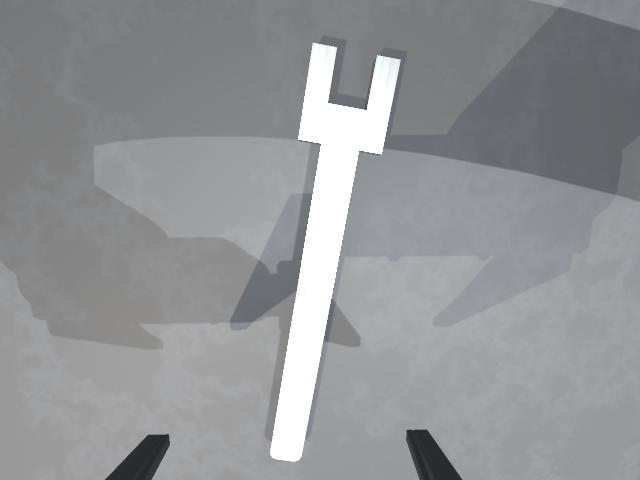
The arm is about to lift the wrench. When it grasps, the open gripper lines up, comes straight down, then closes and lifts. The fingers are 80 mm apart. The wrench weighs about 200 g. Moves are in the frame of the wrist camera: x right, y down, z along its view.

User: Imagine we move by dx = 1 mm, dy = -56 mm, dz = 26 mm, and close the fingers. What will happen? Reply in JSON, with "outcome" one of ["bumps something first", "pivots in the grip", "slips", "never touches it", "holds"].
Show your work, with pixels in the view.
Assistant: Open fingertips: (201, 268) and (393, 265)
Their height above the table: 5 mm
Way in: clear.
The fingers overlap it by 3 mm from their tips.
Width at the pads: 15 mm
Once gripped, the pads press on it about 10° from head-on.
Weight: about 200 g
Center of mass: (319, 259), 3 mm horizontally from the middle of where it's gripped
The pads can hold that.
Answer: {"outcome": "holds"}

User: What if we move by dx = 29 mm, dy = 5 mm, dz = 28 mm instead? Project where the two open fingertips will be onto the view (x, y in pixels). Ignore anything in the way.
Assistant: (268, 412) and (458, 409)

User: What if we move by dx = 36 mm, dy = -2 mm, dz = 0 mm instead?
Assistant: (275, 431) and (510, 427)
